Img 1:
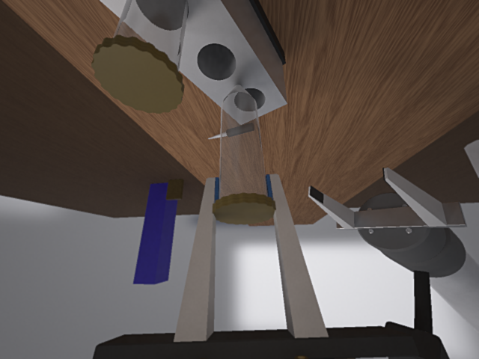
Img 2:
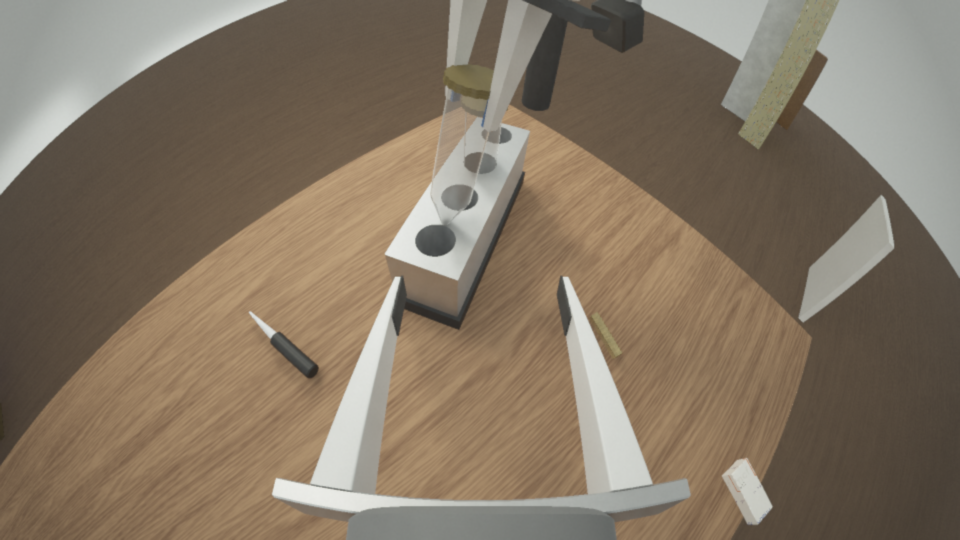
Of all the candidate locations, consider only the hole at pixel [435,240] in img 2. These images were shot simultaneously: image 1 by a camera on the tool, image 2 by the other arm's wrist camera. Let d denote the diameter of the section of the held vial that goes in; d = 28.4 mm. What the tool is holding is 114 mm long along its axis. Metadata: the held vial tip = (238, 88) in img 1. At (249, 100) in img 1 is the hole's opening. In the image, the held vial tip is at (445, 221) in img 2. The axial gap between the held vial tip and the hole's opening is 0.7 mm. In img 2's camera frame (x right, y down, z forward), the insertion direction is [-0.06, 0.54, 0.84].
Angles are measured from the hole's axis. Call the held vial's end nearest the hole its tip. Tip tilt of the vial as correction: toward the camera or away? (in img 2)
As correction, the tip should be tilted 3° away from the camera.

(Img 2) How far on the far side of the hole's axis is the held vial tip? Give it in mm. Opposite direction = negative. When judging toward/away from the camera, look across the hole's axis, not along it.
16.5

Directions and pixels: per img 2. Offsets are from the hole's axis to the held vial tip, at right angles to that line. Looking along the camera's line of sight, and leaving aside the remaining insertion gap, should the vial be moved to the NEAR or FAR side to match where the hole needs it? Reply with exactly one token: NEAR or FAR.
NEAR

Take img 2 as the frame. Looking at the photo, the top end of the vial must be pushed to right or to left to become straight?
left

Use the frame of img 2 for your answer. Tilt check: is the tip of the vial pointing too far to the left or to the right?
left
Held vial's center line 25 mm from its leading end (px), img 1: (239, 107)
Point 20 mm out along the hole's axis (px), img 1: (250, 118)
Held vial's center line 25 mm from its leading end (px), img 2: (450, 195)
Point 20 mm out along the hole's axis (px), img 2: (434, 221)
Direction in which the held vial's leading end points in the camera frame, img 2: [-0.21, 0.59, 0.78]
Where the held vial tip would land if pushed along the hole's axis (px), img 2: (445, 221)
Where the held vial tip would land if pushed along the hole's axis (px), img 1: (238, 87)

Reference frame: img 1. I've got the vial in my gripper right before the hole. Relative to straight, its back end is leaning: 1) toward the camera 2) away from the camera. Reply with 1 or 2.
1

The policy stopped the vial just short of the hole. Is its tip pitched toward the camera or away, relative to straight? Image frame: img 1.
Its tip is pitched away from the camera.
